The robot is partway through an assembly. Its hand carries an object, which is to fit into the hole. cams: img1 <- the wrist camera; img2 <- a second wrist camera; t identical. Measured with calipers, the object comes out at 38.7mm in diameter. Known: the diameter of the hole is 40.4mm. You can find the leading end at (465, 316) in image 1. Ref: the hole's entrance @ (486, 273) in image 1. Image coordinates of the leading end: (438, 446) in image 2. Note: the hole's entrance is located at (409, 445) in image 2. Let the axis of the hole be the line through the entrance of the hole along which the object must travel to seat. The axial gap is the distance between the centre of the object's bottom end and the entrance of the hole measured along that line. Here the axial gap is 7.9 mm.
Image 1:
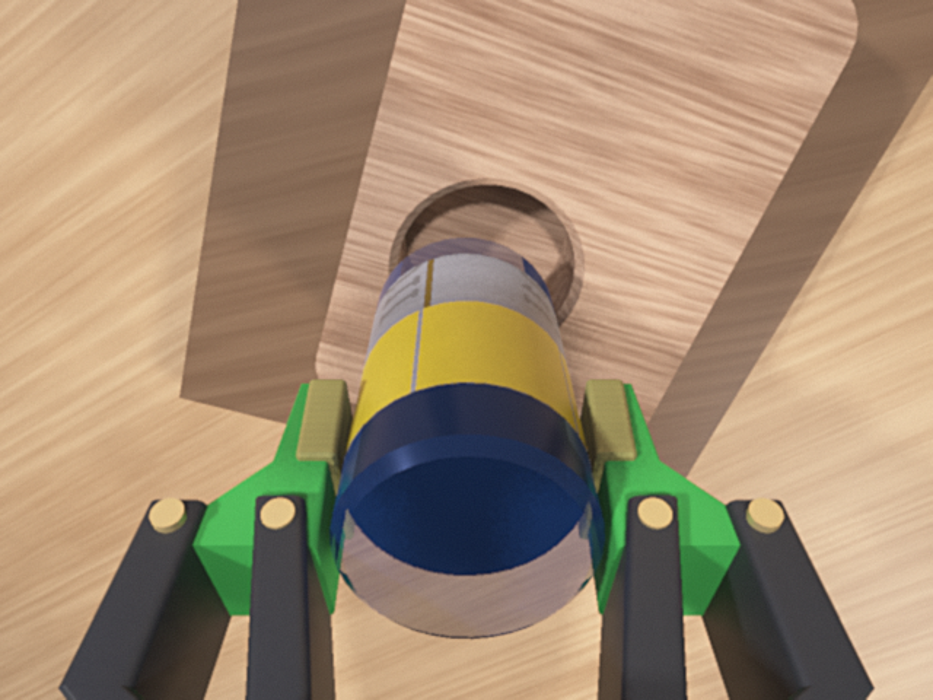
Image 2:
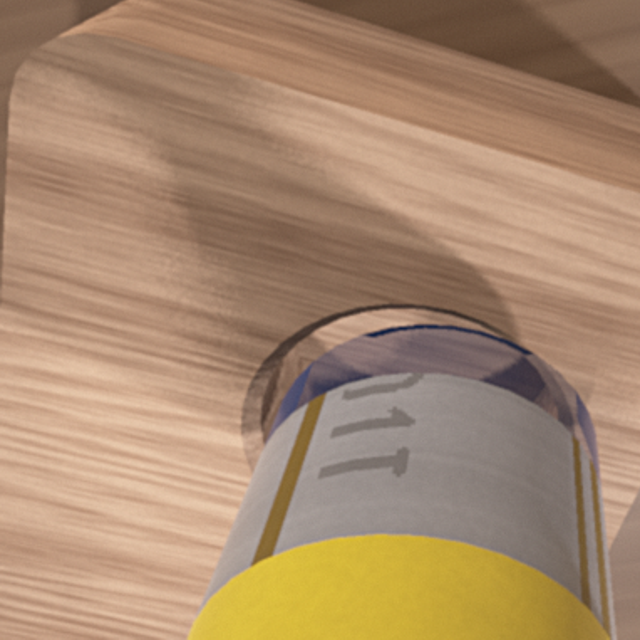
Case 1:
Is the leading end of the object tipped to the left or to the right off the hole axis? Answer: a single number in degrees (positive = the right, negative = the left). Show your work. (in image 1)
Leading end at (465, 316)
50 mm back along its center line: (466, 457)
If it were straight, that would be at (464, 461)
The difference has a component of 2.2 px to the right
At about 6.1 px/mm, that's 2.2 / 6.1 = 0.4 mm
Its rear end leans asin(0.4 / 50) = 0° that way
So: 0

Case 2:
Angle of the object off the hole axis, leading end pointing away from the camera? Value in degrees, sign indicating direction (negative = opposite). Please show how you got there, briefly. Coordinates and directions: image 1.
If it were straight, the object would be seen about 28° from end-on
It's seen about 28° from end-on
Its rear end leans 28 - 28 = 0°
So: 0

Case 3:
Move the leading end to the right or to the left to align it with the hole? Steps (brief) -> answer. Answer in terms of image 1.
Leading end at (465, 316), hole at (486, 273)
Gap along the axis ≈ 7.9 mm
Pushed straight in, it lands at (465, 299)
Its miss has a component of 22.1 px to the left
Scale that way ≈ 4.38 px/mm
Offset = 22.1 / 4.38 = 5.0 mm
So: right

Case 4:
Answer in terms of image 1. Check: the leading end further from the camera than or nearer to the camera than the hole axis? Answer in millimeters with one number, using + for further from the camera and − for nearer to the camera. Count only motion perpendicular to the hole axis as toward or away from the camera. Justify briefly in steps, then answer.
Image 1: leading end at (465, 316), hole at (486, 273)
Image 2: leading end at (438, 446), hole at (409, 445)
Let g be the gap along the axis, d the offset away from image 1's camera, and s the offset to the right in image 1
s ≈ -5.0 mm
In image 1 it looks 9.0 mm out along the axis: 0.43 g + 0.9 d + 0.03 s = 9.0
In image 2 it looks -0.3 mm out along the axis: 0.67 g - 0.73 d + 0.17 s = -0.3
Solving: g = 7.8 mm, d = 6.4 mm
So: 6.4

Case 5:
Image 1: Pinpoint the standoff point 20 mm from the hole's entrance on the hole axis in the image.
(488, 316)

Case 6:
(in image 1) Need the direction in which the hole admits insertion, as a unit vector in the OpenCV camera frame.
[0.00, -0.52, 0.86]

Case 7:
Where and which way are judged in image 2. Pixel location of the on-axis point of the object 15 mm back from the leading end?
(424, 544)

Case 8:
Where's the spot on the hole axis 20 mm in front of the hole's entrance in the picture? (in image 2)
(388, 565)

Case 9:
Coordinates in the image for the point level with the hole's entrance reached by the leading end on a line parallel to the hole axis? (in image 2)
(443, 405)

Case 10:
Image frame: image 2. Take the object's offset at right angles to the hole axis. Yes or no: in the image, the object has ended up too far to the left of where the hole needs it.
No

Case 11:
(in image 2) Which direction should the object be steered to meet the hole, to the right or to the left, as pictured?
It should be steered to the left.
